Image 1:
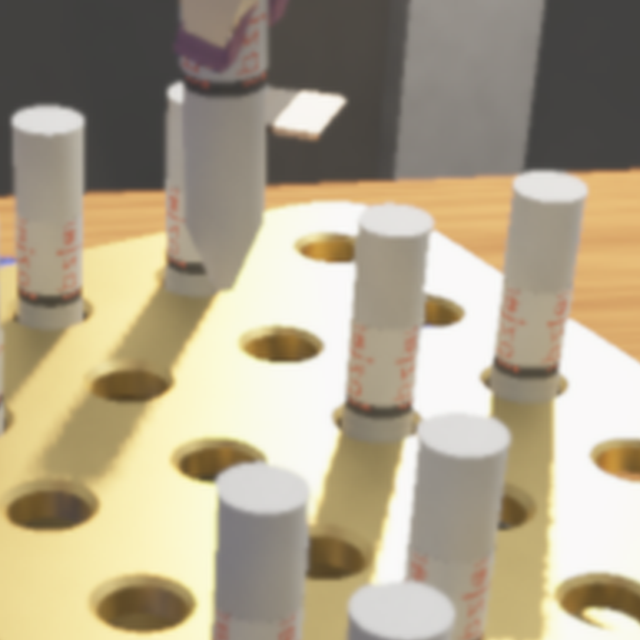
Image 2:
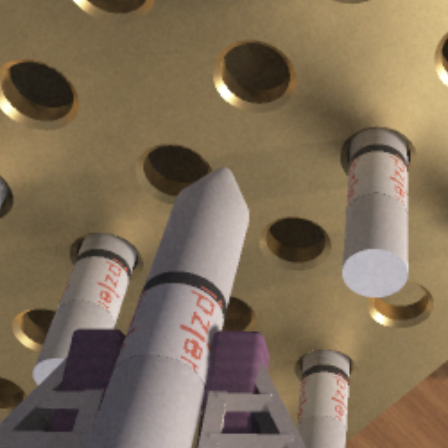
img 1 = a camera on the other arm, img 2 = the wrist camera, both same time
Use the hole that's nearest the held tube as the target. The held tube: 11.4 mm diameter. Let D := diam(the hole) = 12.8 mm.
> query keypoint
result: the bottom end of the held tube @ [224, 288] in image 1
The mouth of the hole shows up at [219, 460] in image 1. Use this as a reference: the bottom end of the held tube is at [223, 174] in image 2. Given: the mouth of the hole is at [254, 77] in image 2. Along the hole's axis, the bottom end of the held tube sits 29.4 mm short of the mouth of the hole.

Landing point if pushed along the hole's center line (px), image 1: [217, 465]
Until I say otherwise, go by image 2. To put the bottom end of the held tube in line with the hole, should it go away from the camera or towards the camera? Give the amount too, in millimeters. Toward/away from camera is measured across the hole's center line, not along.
Towards, 1 mm
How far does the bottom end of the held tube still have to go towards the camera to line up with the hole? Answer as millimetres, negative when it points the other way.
1
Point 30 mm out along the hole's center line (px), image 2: [233, 175]
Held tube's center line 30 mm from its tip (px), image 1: [224, 86]
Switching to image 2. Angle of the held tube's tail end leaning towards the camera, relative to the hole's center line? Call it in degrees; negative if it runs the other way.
1
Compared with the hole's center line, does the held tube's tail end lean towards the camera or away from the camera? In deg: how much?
Towards, 1 degree
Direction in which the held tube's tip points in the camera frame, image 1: [0.01, 0.80, 0.59]
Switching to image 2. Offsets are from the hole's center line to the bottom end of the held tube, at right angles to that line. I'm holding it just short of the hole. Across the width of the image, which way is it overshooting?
To the left.
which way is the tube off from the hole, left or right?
left
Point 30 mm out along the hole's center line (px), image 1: [226, 279]
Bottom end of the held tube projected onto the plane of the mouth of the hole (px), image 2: [246, 79]
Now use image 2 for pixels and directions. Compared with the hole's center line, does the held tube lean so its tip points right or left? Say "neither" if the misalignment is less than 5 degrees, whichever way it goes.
neither
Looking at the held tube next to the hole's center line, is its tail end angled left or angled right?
Left
